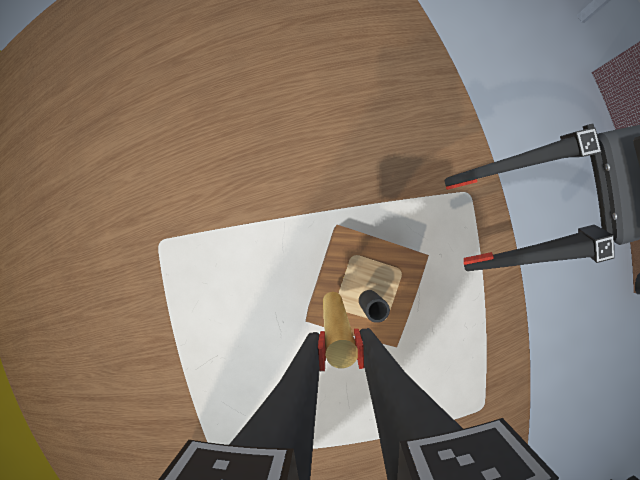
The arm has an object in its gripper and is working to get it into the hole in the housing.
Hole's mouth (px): (377,310)
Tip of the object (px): (332,301)
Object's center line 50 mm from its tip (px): (336,325)
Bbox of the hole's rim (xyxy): [368, 301, 387, 320]
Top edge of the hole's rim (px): (378,301)
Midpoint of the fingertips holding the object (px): (340,340)
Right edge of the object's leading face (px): (342,301)

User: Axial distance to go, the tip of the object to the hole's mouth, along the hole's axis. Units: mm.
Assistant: Hard to tell from this far: about 0 to 19 mm. A closer look would help.
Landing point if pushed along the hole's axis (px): (332,299)
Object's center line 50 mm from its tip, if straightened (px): (336,318)

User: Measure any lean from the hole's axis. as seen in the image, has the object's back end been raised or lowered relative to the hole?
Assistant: it's been lowered.

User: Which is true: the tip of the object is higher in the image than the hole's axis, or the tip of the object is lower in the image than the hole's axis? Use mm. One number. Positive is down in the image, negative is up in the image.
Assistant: -9
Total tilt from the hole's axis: 4 degrees
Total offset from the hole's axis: 35 mm
